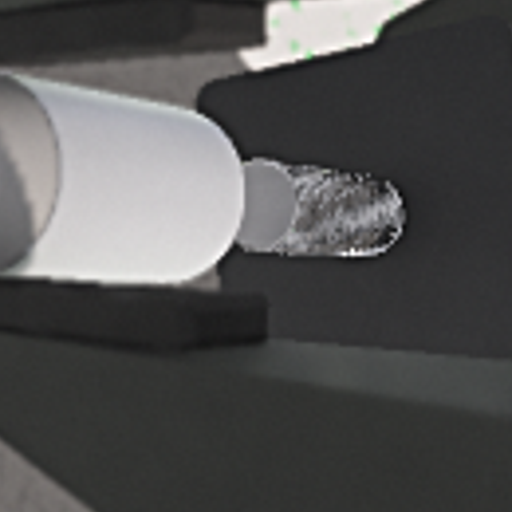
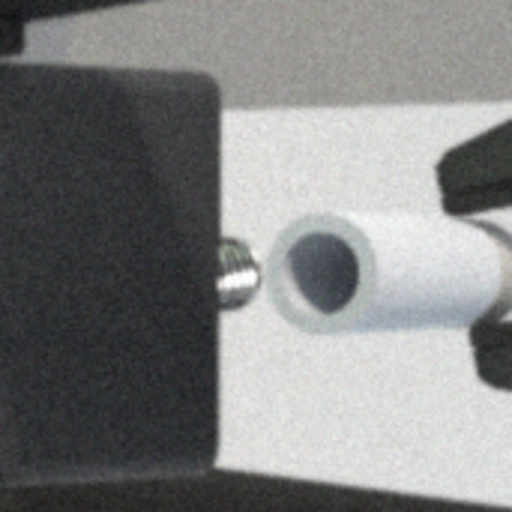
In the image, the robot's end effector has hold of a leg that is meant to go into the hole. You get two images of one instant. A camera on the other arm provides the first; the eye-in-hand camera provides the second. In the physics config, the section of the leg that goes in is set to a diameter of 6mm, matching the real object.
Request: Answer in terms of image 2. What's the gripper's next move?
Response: It's lined up and straight, so slide it straight in.
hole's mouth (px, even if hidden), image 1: (165, 194)
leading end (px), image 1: (256, 204)
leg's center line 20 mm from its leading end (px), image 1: (374, 217)
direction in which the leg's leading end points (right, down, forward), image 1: [-0.56, -0.05, -0.83]
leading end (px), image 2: (230, 273)
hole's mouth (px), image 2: (319, 273)
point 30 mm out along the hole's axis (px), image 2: (68, 274)
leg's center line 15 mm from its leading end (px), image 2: (98, 274)
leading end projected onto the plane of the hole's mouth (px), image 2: (320, 273)
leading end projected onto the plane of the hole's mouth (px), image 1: (166, 194)

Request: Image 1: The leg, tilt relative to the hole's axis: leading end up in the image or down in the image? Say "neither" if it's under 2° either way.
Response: neither
